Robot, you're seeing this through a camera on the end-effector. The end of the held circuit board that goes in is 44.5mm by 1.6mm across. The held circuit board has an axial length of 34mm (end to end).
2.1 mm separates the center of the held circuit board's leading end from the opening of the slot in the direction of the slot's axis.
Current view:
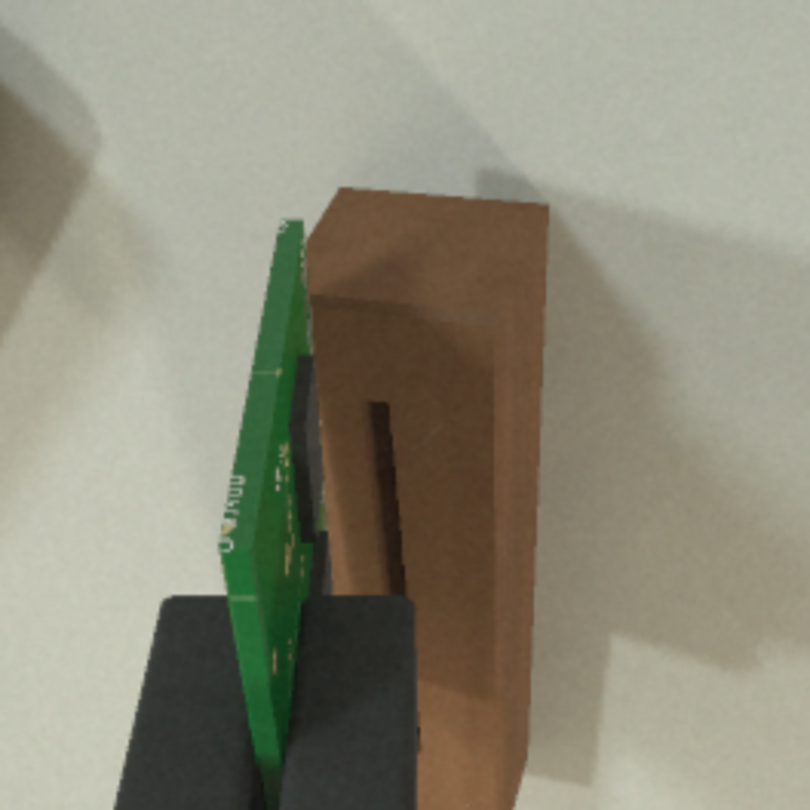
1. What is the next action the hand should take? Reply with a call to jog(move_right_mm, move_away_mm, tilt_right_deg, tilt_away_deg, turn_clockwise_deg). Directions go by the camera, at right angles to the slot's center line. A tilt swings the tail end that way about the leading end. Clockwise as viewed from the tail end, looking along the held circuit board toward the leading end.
jog(10.3, 11.4, -13, 10, -3)
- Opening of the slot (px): [396, 607]
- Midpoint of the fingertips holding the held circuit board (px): [297, 677]
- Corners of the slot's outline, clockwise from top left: [360, 399], [389, 403], [421, 753], [401, 749]
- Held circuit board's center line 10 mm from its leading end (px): [307, 573]
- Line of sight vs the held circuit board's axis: 37 degrees
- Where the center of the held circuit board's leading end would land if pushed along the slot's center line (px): [324, 476]
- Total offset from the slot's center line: 15.3 mm
